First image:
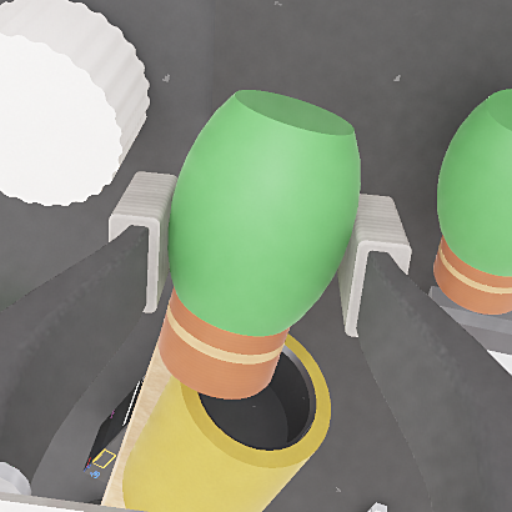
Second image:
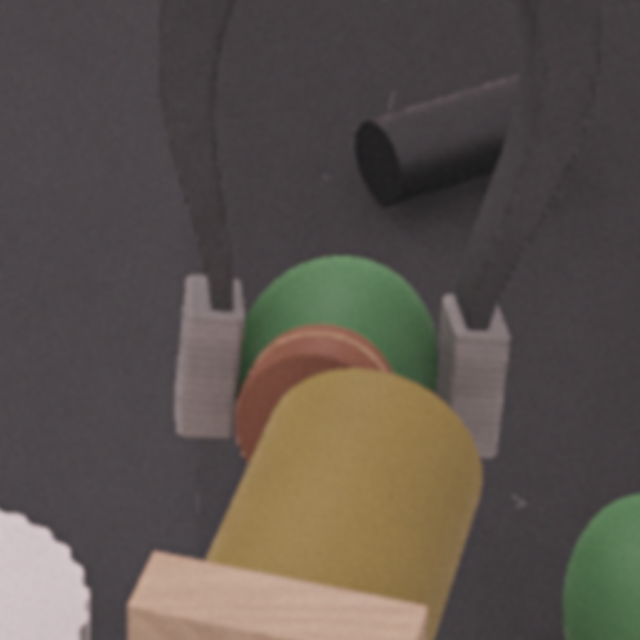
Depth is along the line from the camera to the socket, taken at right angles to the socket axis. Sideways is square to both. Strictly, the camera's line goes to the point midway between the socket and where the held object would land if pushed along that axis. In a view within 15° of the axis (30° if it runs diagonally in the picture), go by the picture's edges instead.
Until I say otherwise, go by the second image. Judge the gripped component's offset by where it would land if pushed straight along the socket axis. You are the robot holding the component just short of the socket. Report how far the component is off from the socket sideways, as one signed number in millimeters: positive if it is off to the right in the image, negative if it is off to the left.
-10.1 mm
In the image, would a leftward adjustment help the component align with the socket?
No
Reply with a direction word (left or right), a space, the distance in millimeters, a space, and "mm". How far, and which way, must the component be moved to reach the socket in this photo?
right 10.1 mm
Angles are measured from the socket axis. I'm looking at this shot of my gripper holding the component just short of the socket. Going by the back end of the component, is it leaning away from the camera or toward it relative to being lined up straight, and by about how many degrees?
Away from the camera, 21°
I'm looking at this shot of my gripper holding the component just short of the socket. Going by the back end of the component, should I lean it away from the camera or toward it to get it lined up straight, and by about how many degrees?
Toward the camera, 21°
